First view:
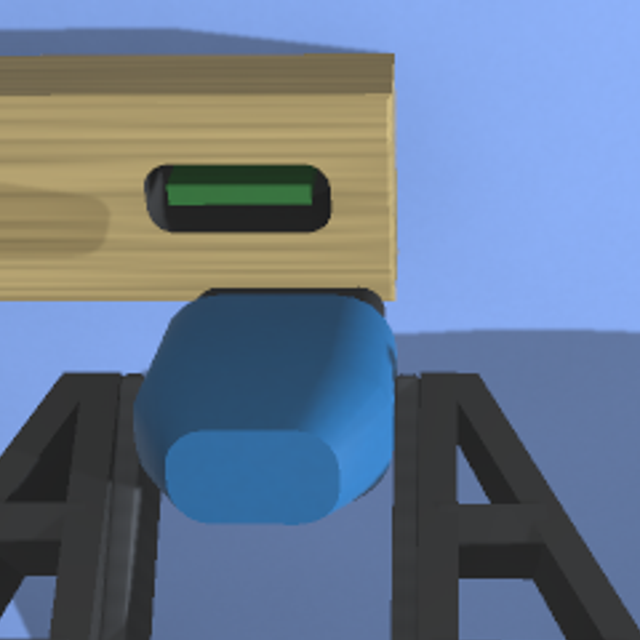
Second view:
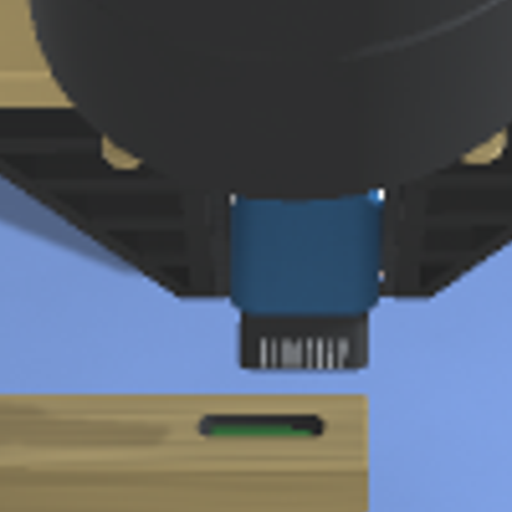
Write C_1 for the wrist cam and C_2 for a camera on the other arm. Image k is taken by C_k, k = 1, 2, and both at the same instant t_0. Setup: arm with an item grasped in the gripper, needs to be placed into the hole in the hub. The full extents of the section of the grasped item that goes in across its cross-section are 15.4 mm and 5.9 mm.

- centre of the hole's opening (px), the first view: [238, 199]
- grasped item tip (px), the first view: [290, 320]
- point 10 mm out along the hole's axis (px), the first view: [223, 256]
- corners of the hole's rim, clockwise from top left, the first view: [140, 164], [329, 163], [333, 233], [150, 233]
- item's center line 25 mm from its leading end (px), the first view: [254, 471]
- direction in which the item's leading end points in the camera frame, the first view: [0.02, -0.50, 0.87]
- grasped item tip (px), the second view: [303, 363]
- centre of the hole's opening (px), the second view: [261, 426]
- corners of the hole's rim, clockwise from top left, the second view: [198, 414], [325, 414], [325, 438], [196, 438]
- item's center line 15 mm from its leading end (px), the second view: [305, 242]
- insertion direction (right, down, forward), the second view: [0.08, 0.83, 0.55]
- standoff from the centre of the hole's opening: 11.3 mm
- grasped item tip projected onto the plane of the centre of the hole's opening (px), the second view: [302, 446]
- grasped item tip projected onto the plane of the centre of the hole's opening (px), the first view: [302, 253]
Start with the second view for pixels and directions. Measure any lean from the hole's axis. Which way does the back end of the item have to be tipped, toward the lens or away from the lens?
Toward the lens
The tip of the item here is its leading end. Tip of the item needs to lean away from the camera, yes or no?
Yes
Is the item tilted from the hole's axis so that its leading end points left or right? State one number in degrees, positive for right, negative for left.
0
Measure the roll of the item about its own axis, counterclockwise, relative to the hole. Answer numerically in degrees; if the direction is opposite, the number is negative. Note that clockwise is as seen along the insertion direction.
0
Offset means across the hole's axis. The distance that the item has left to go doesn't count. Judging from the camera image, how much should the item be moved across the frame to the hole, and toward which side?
5.1 mm toward the left
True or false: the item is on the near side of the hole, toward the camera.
True
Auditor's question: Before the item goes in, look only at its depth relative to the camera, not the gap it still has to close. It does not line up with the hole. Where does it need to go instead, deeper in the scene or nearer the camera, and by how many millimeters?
Deeper in the scene, 5.3 mm
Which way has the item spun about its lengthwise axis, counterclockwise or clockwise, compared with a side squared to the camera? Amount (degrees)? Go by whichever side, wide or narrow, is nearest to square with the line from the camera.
clockwise, 1°
